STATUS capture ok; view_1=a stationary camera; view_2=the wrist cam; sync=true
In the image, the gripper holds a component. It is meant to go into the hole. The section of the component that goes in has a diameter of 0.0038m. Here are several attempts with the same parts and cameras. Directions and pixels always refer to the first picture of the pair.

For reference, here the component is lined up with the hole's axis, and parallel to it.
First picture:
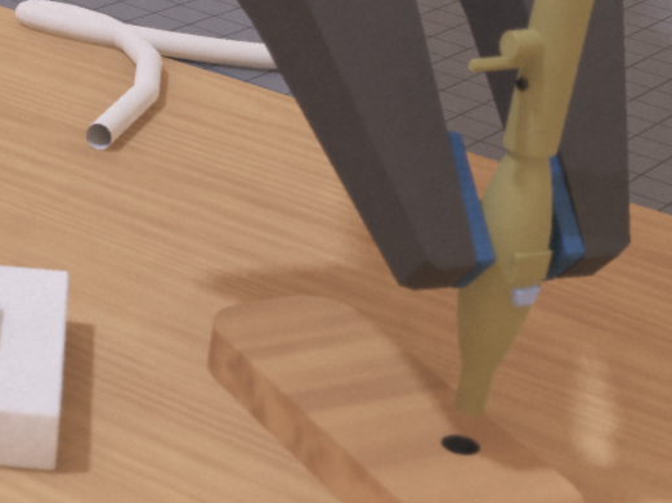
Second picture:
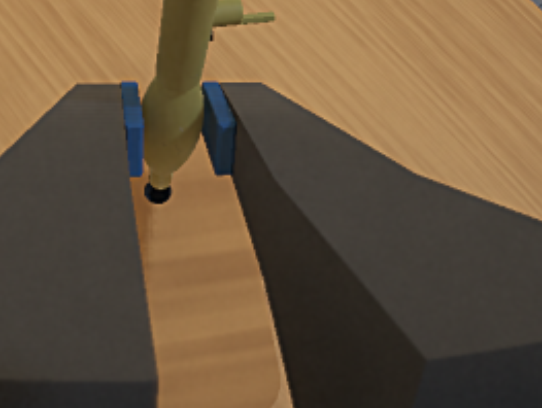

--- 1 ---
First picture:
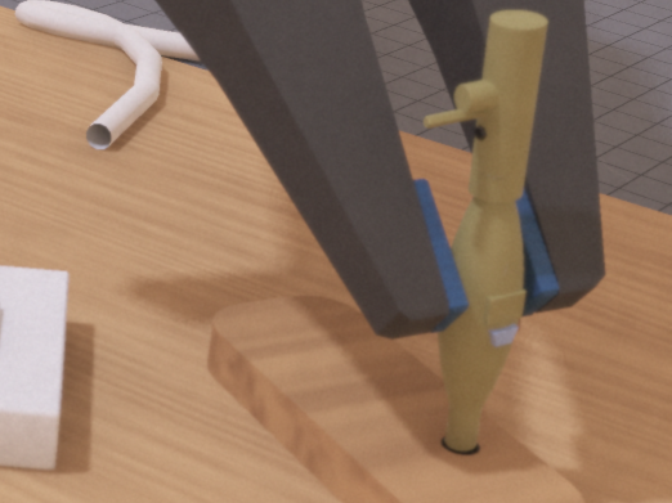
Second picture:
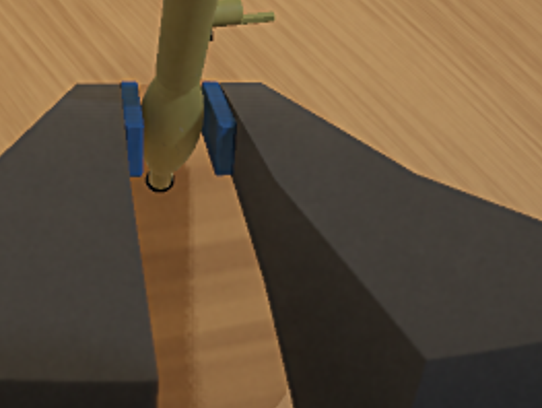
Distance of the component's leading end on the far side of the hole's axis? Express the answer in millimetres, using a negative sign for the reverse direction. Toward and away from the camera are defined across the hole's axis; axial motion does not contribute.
0.0
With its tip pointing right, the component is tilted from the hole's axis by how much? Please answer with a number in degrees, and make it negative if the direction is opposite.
4
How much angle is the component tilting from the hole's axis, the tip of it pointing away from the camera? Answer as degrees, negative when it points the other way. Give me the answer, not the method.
3
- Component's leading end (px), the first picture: [460, 442]
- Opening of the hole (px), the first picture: [460, 445]
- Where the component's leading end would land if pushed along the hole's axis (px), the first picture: [460, 444]
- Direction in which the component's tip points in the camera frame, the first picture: [0.01, 0.84, 0.55]
